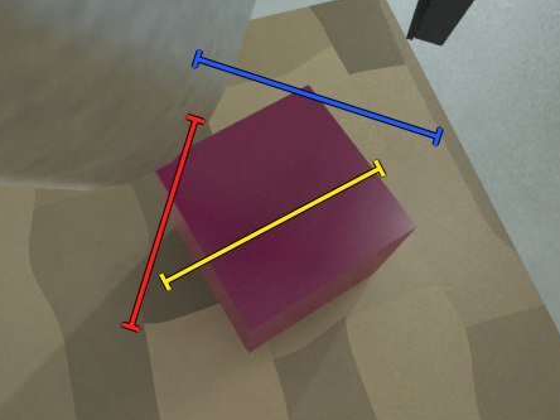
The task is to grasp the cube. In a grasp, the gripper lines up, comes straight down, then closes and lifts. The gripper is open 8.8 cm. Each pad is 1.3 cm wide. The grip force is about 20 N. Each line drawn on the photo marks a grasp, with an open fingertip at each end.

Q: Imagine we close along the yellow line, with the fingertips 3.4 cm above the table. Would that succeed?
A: Yes.
